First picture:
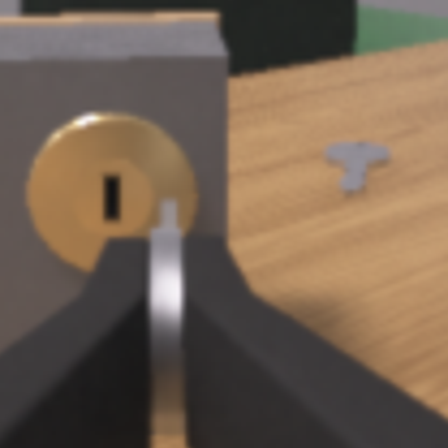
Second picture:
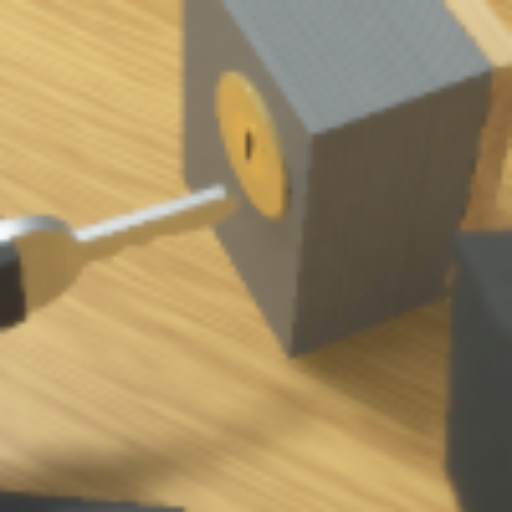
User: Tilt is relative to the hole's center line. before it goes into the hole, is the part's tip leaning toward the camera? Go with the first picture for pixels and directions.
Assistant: no
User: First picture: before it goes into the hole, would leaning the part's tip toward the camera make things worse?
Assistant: no
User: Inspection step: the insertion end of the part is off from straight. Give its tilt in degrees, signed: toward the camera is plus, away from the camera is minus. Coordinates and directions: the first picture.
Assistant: -2°
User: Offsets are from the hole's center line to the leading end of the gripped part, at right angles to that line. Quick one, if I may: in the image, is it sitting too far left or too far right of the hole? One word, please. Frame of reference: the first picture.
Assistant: right
